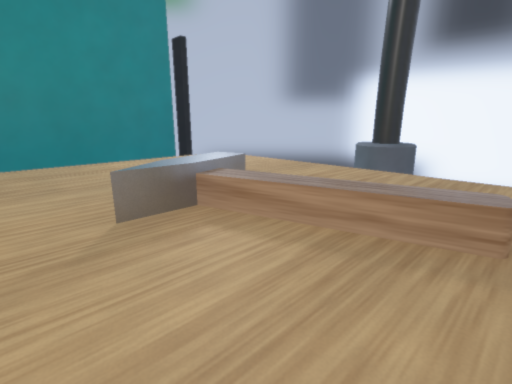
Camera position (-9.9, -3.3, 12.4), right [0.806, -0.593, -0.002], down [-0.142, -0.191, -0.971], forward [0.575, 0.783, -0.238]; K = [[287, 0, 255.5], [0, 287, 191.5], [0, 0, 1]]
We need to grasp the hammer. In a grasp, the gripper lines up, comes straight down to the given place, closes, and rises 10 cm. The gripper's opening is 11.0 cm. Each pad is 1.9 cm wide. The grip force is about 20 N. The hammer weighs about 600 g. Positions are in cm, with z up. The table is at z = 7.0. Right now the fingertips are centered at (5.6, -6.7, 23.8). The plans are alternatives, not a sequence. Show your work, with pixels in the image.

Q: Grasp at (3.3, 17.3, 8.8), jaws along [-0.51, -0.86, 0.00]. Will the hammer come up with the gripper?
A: Open fingertips: (236, 157) and (240, 176)
Their height above the table: 1.8 cm
Way in: a finger hits the hammer at (226, 172).
Answer: No

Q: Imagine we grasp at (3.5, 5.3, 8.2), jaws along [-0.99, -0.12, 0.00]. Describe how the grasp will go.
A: Open fingertips: (298, 225) and (402, 185)
Their height above the table: 1.2 cm
Way in: clear.
The fingers overlap it by 0.9 cm from their tips.
Width at the pads: 3.2 cm
Once gripped, the pads press on it about 15° from head-on.
Weight: about 600 g
Center of mass: (205, 179), 10.6 cm horizontally from the middle of where it's gripped
That's more twist than the pads can resist.
Answer: It swings in the fingers, since they grip too far from its center of mass.
